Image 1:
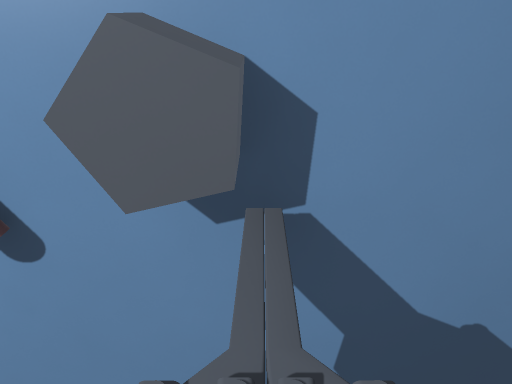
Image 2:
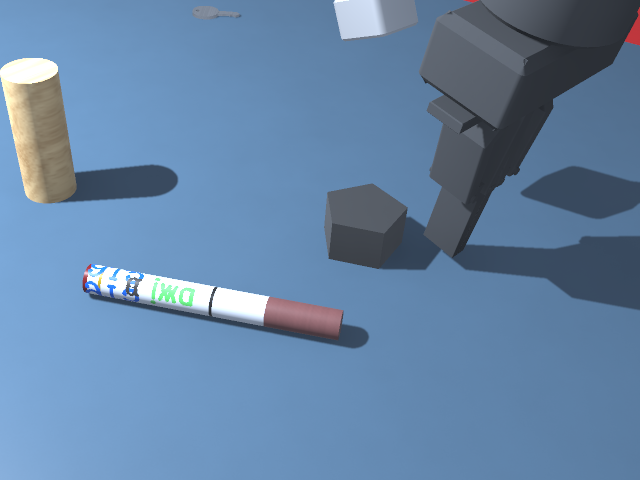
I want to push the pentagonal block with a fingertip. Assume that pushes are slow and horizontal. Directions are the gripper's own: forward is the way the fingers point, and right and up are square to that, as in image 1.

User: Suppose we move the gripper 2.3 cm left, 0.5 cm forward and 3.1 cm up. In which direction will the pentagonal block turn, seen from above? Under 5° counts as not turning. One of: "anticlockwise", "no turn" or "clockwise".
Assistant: no turn

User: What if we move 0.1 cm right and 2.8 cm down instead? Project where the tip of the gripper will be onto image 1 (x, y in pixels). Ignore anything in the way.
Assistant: (268, 293)

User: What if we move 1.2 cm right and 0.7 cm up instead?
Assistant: (303, 219)

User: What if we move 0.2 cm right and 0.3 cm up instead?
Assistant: (271, 229)
